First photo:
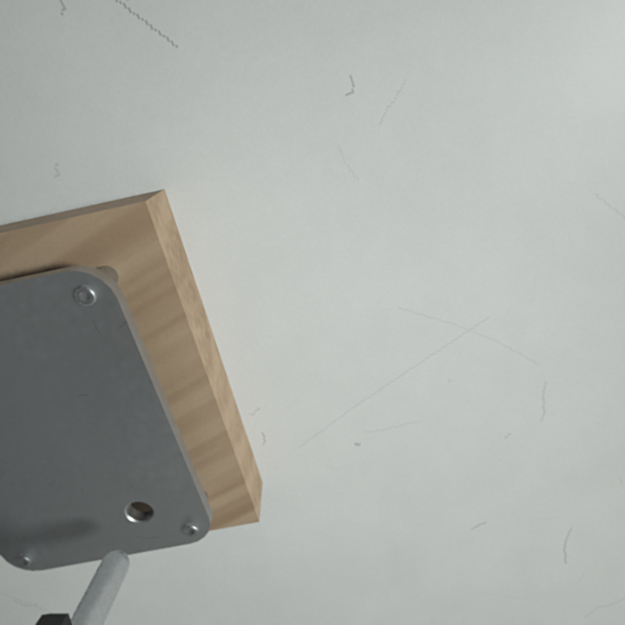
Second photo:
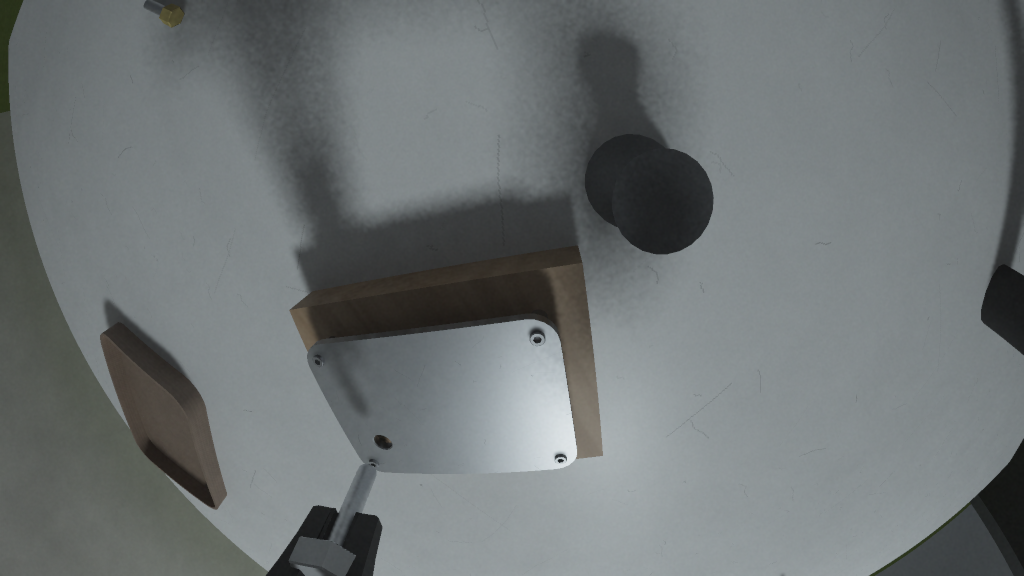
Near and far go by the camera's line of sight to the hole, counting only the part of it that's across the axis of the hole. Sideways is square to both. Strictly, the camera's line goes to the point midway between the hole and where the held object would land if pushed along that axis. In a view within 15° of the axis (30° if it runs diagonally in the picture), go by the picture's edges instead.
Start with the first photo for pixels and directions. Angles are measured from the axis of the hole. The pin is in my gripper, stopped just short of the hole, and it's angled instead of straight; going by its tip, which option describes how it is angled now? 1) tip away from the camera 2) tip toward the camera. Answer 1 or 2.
1
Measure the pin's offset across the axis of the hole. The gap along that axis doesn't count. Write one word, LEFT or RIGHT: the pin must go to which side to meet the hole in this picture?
RIGHT
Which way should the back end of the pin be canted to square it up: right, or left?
It should be canted right.
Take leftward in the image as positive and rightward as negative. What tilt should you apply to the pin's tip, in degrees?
5°
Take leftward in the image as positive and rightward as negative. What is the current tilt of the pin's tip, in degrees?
-5°
